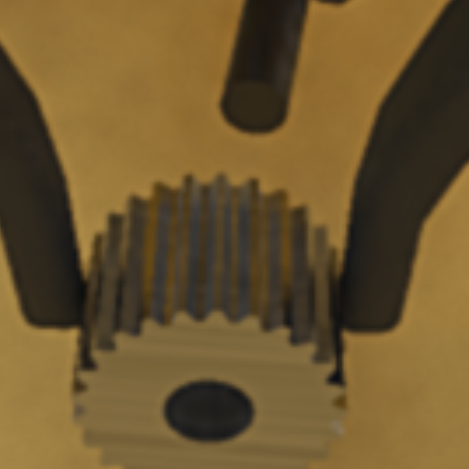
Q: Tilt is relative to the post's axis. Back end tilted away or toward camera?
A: toward

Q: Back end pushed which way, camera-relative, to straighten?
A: Away from the camera.

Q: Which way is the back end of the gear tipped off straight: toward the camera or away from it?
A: The back end is tipped toward the camera.

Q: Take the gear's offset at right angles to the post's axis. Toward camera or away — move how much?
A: 1.6 mm away from the camera.

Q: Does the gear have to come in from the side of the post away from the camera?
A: No

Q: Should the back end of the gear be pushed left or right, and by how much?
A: Left, 7°

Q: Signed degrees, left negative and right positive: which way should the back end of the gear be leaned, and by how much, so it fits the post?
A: -7°
